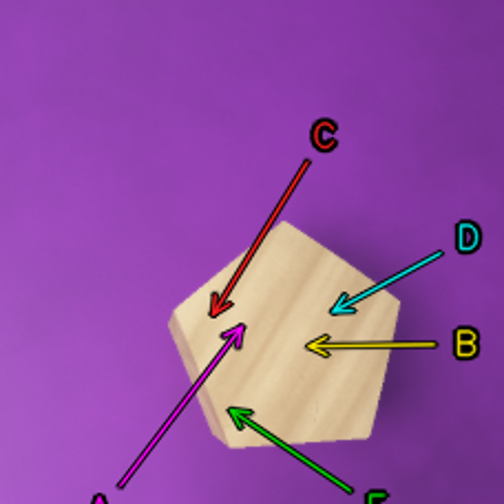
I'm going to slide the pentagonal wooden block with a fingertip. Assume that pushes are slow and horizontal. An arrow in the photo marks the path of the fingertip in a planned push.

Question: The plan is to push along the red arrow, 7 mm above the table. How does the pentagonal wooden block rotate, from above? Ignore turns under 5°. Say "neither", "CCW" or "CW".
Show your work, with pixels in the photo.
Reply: The push goes from [307, 161] to [213, 314].
In the photo, it goes mostly down.
The center of mass is at [278, 346]. Projected to the push's height, it's at [268, 348].
The push's line passes left of the center of mass.
Pushing down, left of the center of mass, turns it counterclockwise.
Answer: CCW
